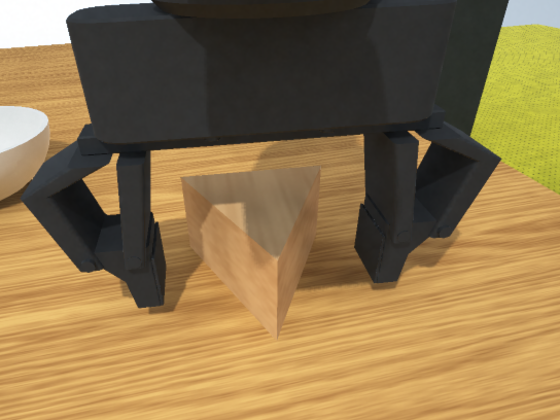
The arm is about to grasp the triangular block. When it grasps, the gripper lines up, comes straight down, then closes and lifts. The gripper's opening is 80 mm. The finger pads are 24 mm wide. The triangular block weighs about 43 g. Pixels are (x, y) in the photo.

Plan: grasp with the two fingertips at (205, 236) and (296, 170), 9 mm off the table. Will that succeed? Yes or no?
No
